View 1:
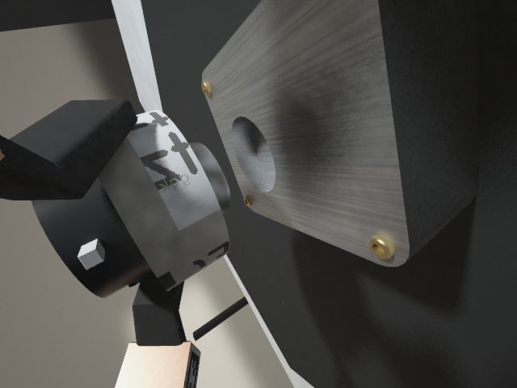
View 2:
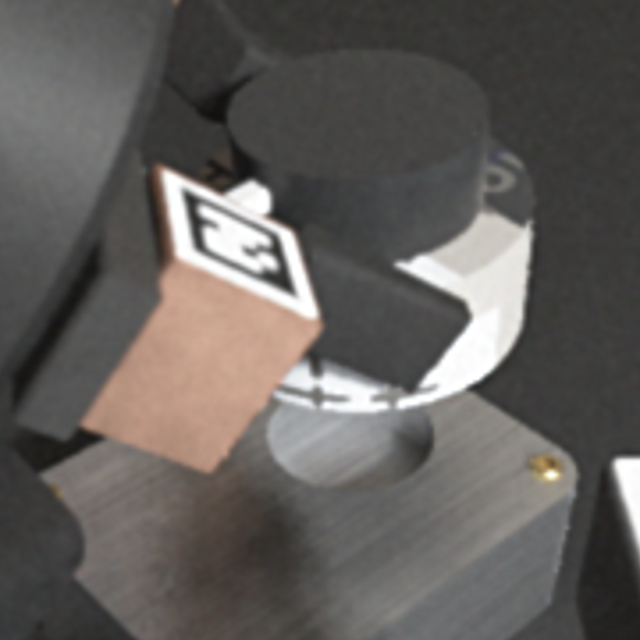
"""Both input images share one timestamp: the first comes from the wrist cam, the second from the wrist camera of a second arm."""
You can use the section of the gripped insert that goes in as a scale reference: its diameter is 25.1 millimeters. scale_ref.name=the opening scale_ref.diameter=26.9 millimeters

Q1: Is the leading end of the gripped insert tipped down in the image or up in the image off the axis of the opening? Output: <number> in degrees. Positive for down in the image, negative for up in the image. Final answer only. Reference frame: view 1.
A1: -0.8

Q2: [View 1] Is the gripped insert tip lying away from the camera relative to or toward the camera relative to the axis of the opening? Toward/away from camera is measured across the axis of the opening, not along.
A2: Away

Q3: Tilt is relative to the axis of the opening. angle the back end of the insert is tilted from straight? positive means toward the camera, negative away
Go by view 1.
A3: +3.0°

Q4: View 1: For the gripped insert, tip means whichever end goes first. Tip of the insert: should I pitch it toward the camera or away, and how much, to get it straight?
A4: Toward, 3.0°
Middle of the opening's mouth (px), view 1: (251, 156)
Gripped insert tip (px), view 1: (211, 177)
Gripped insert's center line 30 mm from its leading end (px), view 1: (116, 220)
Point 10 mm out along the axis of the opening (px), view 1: (226, 167)
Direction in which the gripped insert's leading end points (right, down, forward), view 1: [0.79, -0.44, 0.43]
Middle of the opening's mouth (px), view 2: (350, 433)
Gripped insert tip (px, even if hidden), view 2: (361, 346)
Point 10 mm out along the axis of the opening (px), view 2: (352, 385)
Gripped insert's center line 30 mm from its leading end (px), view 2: (358, 176)
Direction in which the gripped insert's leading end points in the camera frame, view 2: [0.06, 0.71, 0.70]
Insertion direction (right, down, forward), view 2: [0.01, 0.73, 0.68]
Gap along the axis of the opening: 14.9 mm
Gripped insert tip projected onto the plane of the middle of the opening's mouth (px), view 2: (358, 419)
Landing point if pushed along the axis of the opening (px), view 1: (248, 161)

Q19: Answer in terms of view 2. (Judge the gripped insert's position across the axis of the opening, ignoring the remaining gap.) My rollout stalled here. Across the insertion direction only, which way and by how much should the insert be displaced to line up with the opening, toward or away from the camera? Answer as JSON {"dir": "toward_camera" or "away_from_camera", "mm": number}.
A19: {"dir": "toward_camera", "mm": 3.6}

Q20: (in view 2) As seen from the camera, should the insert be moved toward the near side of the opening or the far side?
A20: near

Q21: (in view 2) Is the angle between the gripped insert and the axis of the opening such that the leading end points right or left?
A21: Right

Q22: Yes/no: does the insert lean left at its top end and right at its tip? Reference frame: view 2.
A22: yes
